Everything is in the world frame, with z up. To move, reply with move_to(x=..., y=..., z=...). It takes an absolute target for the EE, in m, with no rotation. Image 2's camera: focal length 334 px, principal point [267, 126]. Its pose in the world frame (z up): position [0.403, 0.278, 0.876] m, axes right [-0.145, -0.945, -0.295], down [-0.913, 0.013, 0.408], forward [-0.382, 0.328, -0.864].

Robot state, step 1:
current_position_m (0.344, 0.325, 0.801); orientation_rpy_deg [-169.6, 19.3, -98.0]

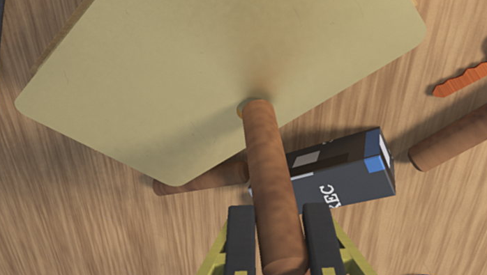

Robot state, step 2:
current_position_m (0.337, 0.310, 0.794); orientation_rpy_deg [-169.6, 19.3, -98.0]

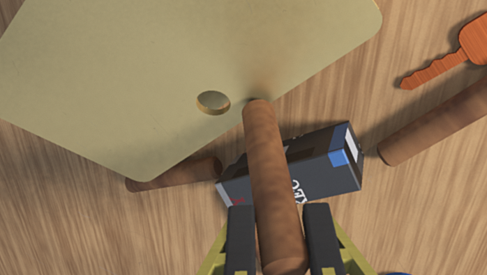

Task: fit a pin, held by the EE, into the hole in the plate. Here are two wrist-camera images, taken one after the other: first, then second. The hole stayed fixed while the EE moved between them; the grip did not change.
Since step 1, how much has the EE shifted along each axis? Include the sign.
(-0.007, -0.015, -0.007)
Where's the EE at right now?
(0.337, 0.310, 0.794)
